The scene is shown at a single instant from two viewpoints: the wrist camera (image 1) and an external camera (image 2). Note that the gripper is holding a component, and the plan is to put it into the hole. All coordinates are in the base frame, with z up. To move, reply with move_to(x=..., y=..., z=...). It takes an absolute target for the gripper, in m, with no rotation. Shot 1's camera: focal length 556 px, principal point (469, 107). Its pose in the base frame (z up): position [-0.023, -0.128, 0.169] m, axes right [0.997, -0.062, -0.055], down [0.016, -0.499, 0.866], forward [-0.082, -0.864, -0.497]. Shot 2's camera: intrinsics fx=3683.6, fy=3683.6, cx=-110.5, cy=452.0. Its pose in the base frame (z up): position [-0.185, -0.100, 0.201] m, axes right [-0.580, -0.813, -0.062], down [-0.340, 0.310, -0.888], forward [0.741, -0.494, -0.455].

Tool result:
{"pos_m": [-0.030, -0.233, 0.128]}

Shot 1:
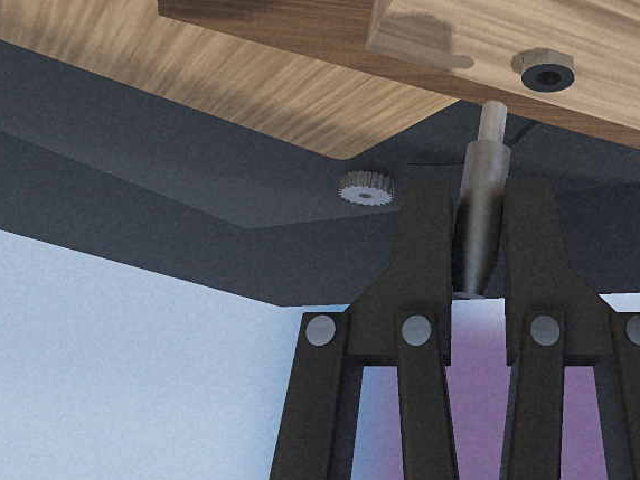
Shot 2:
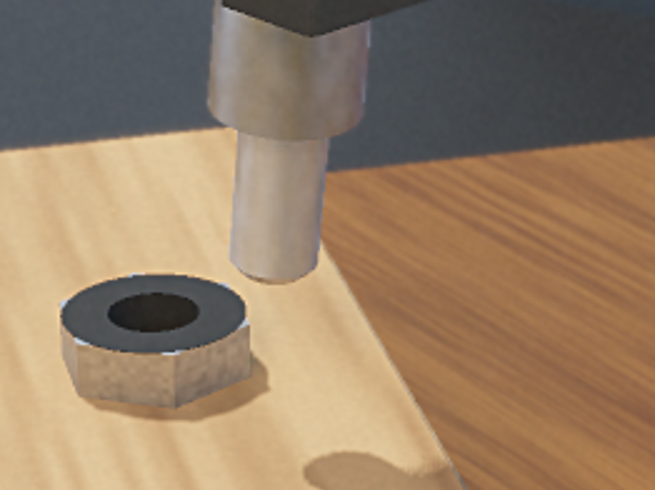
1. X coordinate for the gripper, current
-0.030 m

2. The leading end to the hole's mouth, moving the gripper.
move_to(x=-0.018, y=-0.233, z=0.121)
